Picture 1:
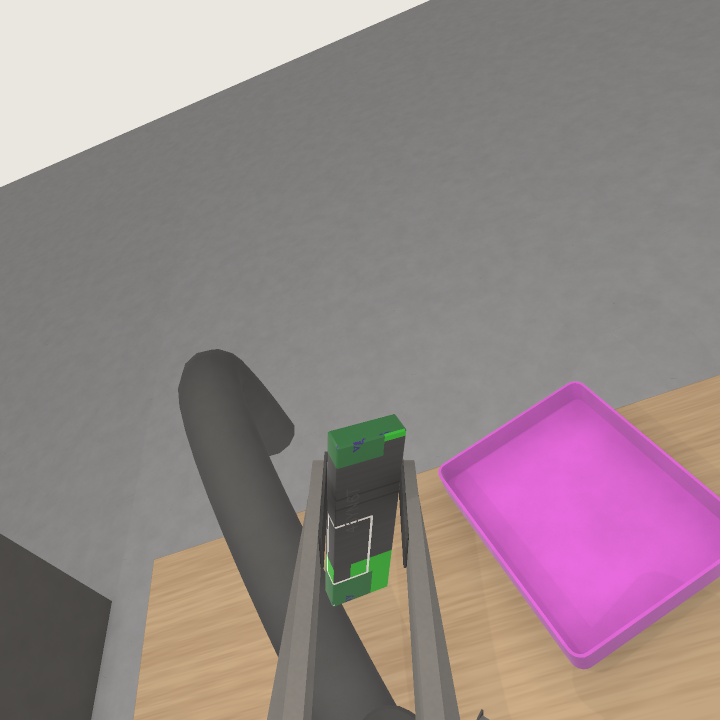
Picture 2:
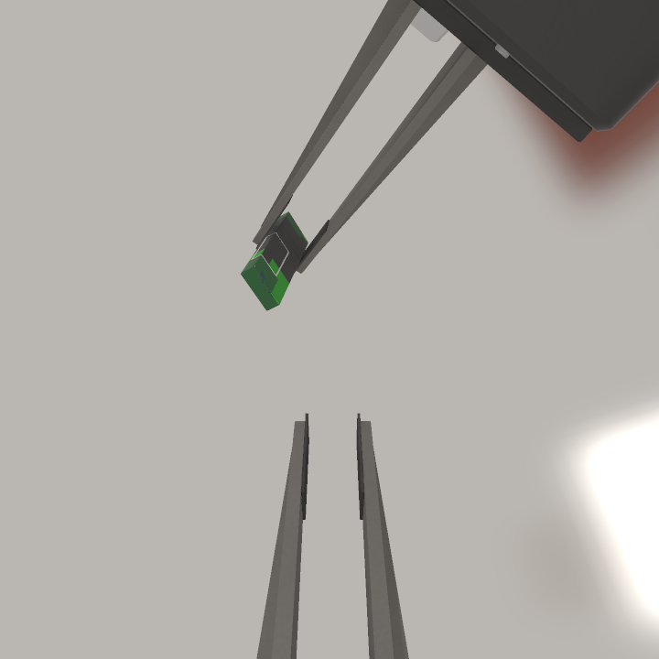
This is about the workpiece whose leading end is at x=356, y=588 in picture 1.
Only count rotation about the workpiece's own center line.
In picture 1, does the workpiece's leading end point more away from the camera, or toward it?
away

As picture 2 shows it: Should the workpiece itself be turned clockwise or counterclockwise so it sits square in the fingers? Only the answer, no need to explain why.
counterclockwise

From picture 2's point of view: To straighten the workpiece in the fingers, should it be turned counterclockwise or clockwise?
counterclockwise
